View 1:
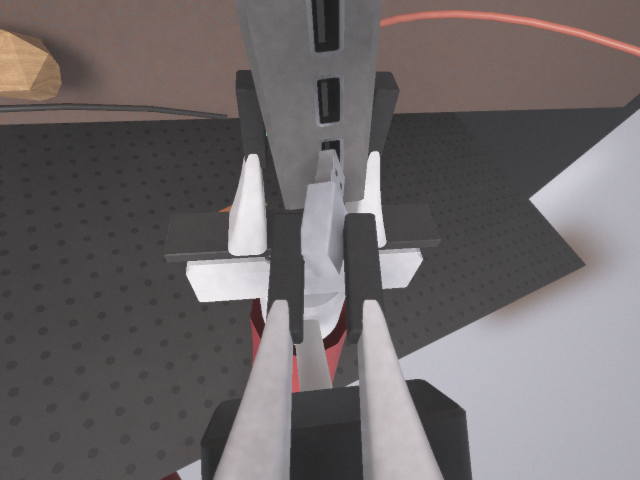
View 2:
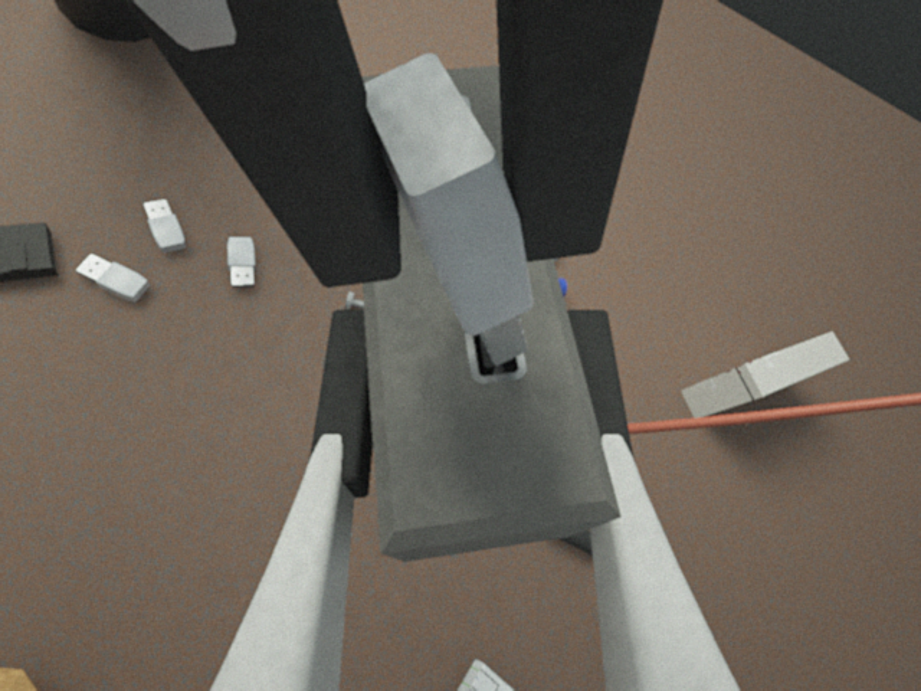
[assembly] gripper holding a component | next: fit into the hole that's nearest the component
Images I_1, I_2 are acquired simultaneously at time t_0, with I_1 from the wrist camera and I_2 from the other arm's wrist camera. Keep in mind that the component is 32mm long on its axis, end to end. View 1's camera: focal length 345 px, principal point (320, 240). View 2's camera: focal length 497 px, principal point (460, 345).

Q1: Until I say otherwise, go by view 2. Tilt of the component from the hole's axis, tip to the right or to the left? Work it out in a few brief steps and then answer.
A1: Tip at (492, 320)
30 mm back along its center line: (429, 139)
If it were straight, that would be at (521, 124)
The difference has a component of 89.4 px to the left
At about 13.7 px/mm, that's 89.4 / 13.7 = 6.5 mm
Its tail end leans asin(6.5 / 30) = 13° that way, so its tip points to the right
So: right

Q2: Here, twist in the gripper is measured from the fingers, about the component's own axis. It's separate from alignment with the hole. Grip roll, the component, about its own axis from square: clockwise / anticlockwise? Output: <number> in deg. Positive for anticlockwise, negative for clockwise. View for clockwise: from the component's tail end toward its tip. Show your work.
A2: Across its tip, its midline runs from (476, 327) to (508, 312)
Square in the fingers, that would run from (475, 323) to (510, 317)
So it's rolled about 17° anticlockwise
So: 17

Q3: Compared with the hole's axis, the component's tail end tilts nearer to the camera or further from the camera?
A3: nearer

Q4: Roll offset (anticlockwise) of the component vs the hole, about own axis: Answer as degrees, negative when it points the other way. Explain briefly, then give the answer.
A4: Across its tip, its midline runs from (476, 327) to (508, 312)
Matched to the hole, that would run from (475, 324) to (510, 316)
So it's rolled about 14° anticlockwise
So: 14
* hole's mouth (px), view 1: (331, 157)
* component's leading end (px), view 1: (332, 164)
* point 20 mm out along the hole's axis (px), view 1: (341, 214)
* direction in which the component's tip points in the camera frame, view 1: [0.10, -0.86, 0.49]
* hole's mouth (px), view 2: (491, 330)
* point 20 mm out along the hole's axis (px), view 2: (505, 235)
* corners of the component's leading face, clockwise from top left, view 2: (459, 291), (490, 277), (528, 351), (495, 367)
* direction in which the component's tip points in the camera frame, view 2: [0.21, 0.40, 0.89]
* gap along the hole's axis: 2.8 mm
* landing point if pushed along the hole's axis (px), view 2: (491, 330)
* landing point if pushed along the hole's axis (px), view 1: (331, 157)
